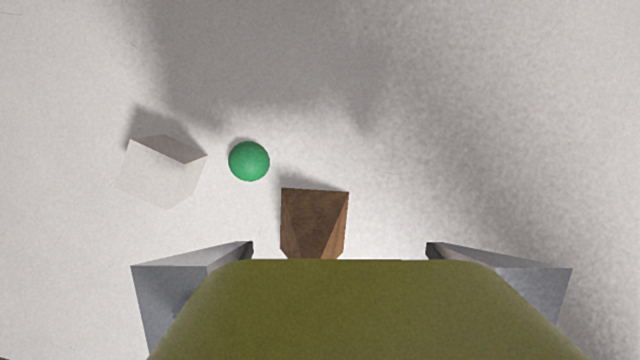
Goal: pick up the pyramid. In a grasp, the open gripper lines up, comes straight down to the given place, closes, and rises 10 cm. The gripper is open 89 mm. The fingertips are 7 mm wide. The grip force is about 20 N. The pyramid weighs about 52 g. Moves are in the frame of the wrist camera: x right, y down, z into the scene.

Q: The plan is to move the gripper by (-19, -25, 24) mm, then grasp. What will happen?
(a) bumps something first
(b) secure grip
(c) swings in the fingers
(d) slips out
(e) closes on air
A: e

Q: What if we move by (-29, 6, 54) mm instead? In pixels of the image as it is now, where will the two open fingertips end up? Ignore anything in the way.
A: (232, 235) and (354, 236)

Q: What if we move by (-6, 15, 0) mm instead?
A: (243, 274) and (414, 275)

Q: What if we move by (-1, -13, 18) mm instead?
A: (260, 217) and (411, 218)

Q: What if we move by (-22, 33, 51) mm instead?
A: (242, 273) and (365, 274)
